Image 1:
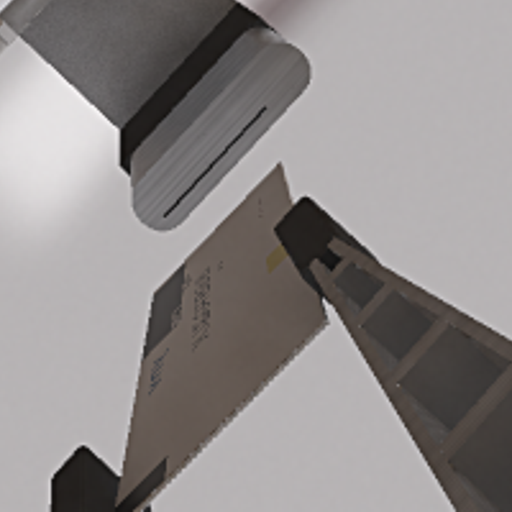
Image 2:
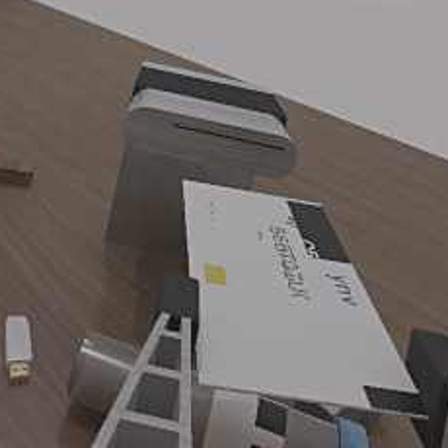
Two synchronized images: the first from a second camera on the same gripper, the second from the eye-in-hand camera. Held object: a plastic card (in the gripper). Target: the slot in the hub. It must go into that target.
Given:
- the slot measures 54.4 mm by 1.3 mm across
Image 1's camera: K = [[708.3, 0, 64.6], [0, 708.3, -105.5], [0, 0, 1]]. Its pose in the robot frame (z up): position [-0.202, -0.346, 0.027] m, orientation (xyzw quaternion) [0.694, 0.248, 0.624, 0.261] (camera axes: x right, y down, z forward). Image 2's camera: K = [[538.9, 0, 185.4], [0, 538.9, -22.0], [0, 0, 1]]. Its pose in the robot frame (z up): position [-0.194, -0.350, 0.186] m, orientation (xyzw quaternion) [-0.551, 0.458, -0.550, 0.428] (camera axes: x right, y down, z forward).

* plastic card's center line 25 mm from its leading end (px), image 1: [217, 268]
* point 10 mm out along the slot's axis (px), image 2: [230, 144]
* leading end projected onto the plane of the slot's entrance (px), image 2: [238, 146]
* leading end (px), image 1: [217, 229]
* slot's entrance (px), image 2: [228, 137]
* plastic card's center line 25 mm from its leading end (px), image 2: [264, 233]
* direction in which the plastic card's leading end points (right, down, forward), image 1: [0.21, 0.06, 0.98]

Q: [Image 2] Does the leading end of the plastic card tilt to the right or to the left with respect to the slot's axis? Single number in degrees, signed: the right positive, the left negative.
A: -1

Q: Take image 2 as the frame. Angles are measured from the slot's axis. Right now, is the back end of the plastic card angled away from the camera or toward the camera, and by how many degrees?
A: Away from the camera, 8 degrees
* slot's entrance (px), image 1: [215, 161]
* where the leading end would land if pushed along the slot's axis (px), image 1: [197, 167]
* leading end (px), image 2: [252, 192]

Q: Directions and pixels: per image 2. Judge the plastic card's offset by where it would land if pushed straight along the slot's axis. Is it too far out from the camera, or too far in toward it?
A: Too far out from the camera, 5.5 mm.

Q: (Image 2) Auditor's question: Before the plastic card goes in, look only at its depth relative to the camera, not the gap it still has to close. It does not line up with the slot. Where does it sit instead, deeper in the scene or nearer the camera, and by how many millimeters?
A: Deeper in the scene, 5.5 mm
